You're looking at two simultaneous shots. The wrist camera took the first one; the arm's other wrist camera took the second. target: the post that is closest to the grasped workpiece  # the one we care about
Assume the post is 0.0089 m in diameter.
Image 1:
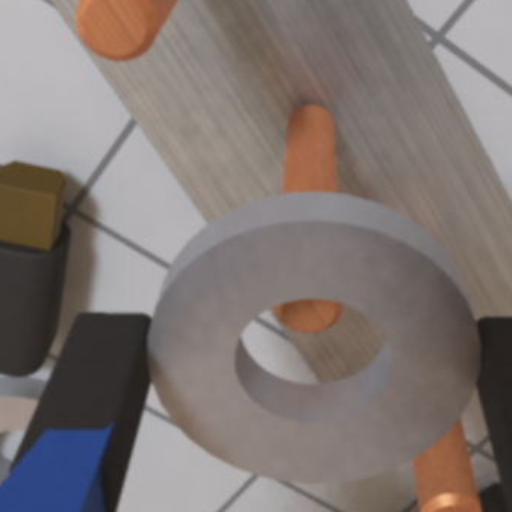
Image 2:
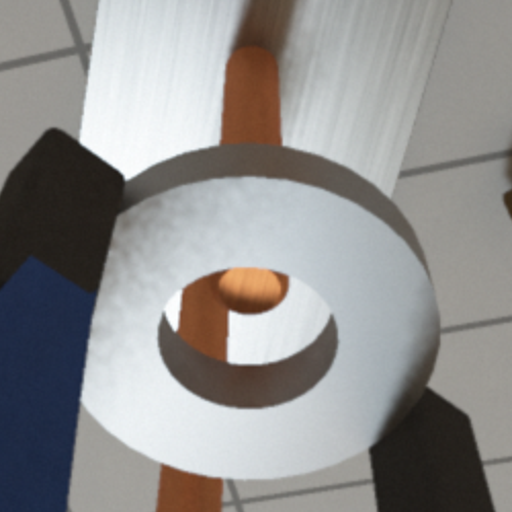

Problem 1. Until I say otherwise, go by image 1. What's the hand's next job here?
It's lined up and straight, so slide it straight on.
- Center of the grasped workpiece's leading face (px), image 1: (313, 326)
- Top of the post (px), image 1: (308, 310)
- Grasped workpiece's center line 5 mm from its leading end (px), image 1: (313, 354)
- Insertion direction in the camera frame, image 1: [0.02, -0.40, 0.92]
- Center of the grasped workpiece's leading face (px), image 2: (248, 298)
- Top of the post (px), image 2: (249, 289)
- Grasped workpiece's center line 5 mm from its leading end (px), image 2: (247, 331)
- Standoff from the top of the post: 2.4 mm
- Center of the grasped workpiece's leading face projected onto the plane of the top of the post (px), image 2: (248, 283)
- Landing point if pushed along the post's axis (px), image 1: (313, 314)
